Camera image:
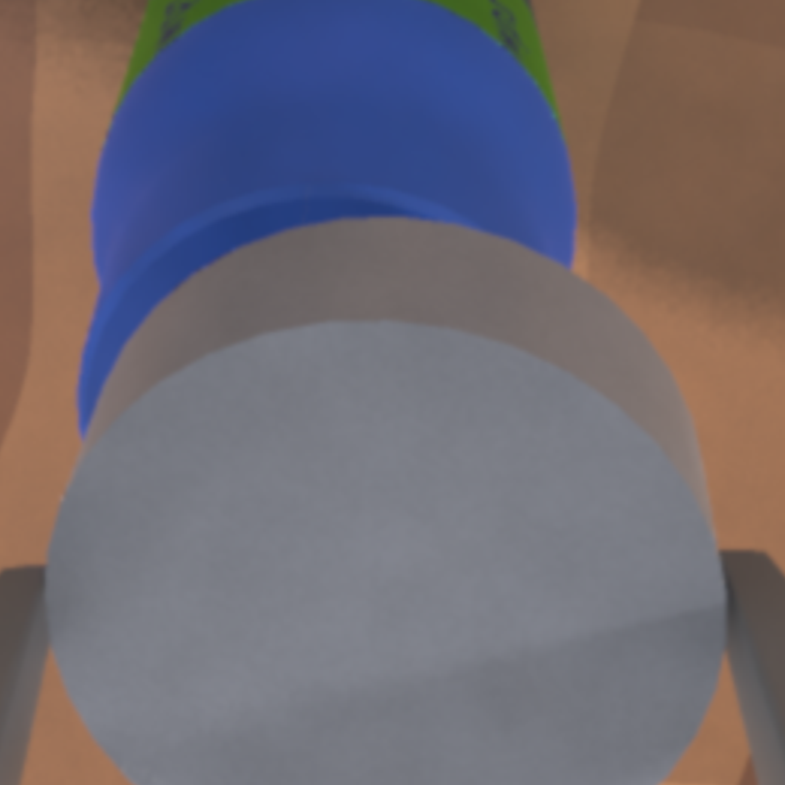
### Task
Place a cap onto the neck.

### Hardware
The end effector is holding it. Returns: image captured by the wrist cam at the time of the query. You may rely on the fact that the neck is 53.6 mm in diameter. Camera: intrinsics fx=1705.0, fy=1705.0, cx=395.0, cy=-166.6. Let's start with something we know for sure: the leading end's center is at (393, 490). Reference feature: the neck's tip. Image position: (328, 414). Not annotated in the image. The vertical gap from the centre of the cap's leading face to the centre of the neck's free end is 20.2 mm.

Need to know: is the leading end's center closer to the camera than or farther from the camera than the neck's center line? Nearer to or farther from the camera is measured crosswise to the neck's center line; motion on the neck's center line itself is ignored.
Closer

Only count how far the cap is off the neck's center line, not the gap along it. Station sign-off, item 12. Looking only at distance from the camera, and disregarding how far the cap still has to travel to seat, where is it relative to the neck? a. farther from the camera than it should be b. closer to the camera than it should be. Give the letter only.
b

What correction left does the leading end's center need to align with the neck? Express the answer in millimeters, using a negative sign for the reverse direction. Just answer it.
6.5

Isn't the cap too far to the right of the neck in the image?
Yes

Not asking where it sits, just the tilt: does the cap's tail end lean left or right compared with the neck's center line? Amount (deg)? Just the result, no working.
Left, 4 degrees

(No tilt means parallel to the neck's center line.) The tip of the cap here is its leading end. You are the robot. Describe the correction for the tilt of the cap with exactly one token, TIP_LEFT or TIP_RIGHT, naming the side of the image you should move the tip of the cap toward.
TIP_LEFT

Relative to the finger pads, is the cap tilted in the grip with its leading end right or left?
Right
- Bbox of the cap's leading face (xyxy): [91, 216, 702, 738]
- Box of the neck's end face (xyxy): [86, 197, 570, 613]
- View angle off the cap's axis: 38 degrees
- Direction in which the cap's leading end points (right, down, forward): [0.06, -0.28, 0.96]
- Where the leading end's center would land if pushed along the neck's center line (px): (390, 363)
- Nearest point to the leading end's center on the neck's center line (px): (324, 545)
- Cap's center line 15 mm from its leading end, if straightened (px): (396, 605)
